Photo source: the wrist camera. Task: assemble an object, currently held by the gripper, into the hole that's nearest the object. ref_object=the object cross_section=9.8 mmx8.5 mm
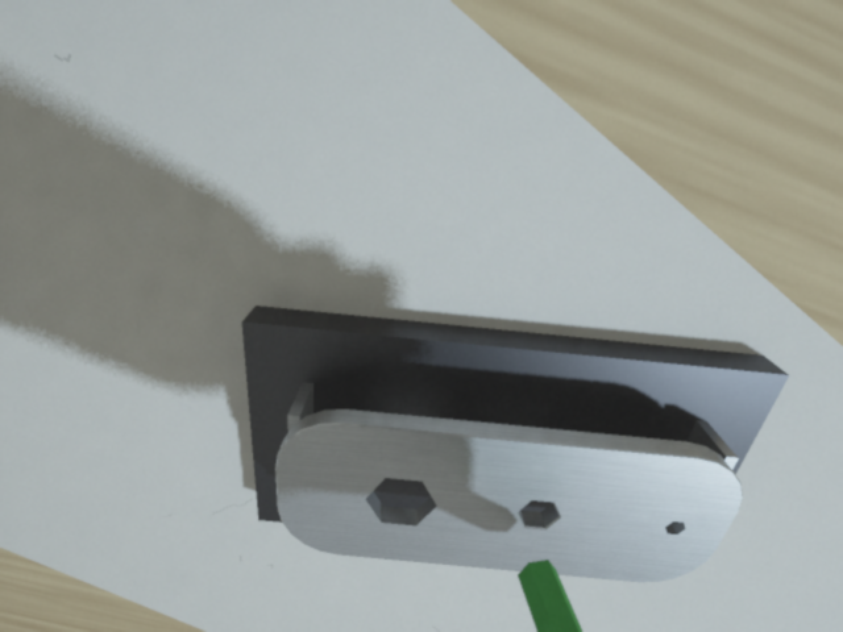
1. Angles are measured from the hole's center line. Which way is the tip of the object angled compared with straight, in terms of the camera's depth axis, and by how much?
Toward the camera, 4°

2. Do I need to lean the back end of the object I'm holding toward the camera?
Yes.

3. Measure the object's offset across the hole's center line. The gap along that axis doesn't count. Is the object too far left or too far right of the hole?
left

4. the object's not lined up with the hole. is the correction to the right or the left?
to the right

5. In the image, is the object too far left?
Yes

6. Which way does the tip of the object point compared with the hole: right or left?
Left

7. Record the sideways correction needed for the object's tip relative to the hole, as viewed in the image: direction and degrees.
Right, 9°

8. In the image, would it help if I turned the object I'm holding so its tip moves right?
Yes

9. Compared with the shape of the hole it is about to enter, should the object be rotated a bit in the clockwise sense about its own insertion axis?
Yes

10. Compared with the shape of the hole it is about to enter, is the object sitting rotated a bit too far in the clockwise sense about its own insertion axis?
No

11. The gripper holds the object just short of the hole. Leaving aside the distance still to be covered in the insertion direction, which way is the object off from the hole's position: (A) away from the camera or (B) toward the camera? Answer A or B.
A

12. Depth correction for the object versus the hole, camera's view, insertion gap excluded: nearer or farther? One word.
nearer
